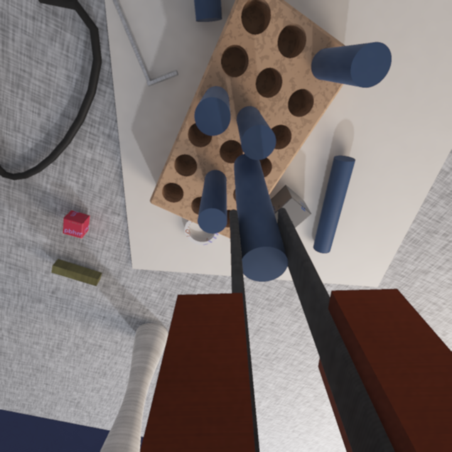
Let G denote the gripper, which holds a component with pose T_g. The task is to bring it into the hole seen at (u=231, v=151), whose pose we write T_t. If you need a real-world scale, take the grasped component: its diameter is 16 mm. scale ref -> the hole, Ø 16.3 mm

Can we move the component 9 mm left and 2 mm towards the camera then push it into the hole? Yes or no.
No. Swing the component's rear end 3.2° towards the camera, pivoting on its leading end. Then make that move, and guide it straight in.
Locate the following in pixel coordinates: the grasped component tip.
(247, 166)
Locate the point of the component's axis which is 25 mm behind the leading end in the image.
(250, 184)
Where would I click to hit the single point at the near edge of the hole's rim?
(229, 140)
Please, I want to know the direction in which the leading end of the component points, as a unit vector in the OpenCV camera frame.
[0.00, -0.57, 0.82]
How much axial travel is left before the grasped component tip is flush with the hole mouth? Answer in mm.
28 mm
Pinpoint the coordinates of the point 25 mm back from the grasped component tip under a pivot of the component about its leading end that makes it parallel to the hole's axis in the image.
(250, 182)
